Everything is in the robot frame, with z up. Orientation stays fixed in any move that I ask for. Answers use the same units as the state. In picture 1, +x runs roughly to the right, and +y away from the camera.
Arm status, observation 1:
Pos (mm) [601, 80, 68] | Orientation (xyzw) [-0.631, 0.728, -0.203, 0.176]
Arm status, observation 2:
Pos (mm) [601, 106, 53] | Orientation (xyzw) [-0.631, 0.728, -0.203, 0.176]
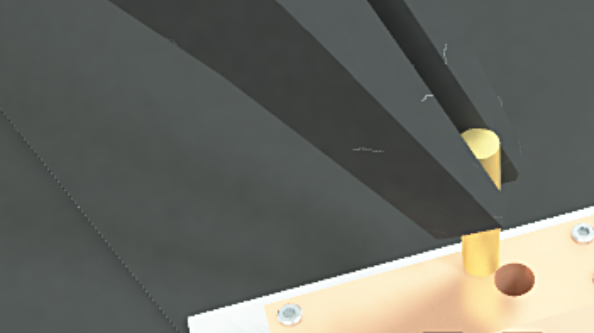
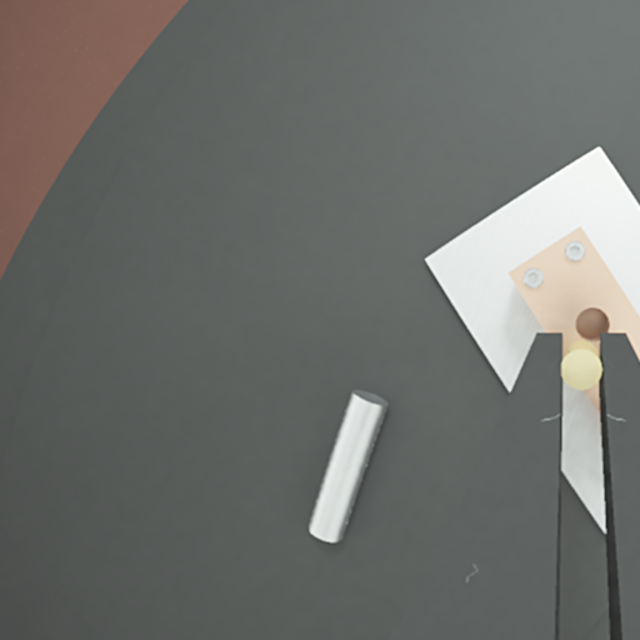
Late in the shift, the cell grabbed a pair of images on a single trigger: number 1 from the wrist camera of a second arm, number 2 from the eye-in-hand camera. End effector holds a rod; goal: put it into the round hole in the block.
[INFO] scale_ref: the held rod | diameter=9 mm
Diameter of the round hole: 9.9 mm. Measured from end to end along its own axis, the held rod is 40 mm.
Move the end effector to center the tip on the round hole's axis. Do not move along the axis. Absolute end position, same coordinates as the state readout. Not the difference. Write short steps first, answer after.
Now at [601, 106, 53]
Move by [8, -4, 0]
x: 601 + 8 = 609
y: 106 - 4 = 102
z: 53 + 0 = 53
=> [609, 102, 53]

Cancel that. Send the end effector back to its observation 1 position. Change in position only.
[0, -26, 15]
